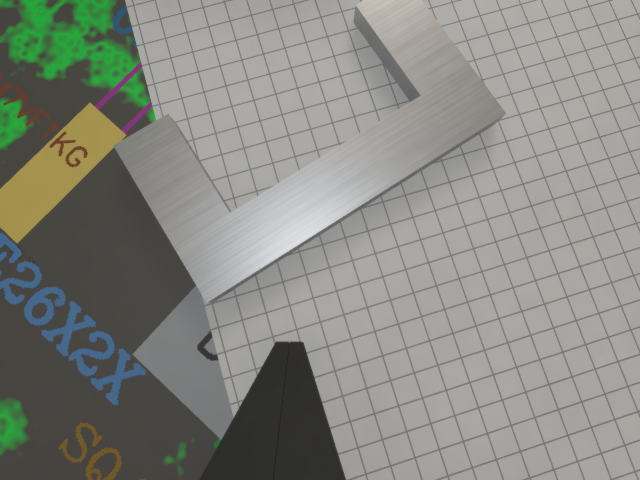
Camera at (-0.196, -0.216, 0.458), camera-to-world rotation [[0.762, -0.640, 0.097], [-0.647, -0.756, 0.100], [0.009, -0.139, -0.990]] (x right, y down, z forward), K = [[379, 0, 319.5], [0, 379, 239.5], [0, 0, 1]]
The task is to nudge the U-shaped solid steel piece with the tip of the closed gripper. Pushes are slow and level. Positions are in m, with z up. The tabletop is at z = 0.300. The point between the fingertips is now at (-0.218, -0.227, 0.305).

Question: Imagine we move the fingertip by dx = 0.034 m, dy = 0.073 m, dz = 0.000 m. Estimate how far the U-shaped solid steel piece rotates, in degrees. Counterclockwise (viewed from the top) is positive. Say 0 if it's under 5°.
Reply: -28
